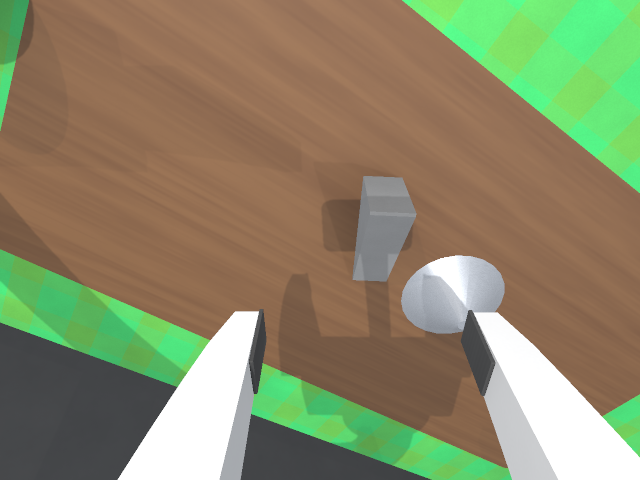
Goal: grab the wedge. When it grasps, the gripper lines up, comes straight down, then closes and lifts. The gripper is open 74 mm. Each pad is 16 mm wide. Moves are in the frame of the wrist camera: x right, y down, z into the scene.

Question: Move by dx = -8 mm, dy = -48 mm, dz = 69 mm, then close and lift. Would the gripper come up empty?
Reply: Yes

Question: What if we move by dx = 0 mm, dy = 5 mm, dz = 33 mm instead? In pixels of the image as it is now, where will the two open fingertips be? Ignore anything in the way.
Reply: (275, 319) and (438, 320)

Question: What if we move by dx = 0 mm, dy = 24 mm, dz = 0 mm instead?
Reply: (265, 388) and (464, 390)

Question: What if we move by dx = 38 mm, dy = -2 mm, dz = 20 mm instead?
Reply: (360, 309) and (537, 310)

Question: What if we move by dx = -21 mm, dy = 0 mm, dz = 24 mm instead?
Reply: (222, 313) and (394, 313)

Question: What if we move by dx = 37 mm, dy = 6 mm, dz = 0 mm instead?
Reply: (363, 340) and (563, 341)

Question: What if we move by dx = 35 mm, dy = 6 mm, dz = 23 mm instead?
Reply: (354, 326) and (527, 327)

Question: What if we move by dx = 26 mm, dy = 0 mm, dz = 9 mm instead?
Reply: (335, 319) and (522, 320)

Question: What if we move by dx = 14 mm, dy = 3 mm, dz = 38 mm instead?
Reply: (305, 313) and (463, 313)
